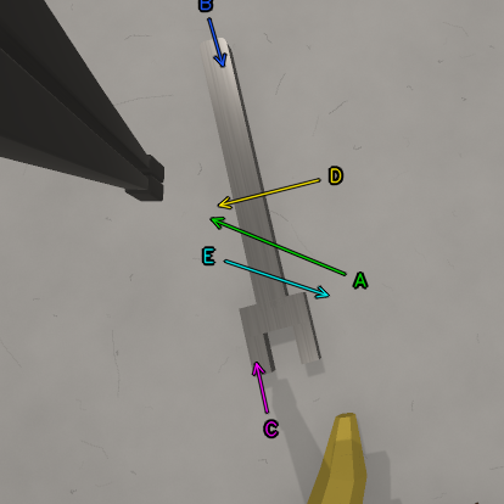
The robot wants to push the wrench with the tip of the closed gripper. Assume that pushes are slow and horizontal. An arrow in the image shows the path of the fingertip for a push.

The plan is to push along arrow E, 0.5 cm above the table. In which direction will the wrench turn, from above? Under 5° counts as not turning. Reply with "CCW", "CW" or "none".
CCW
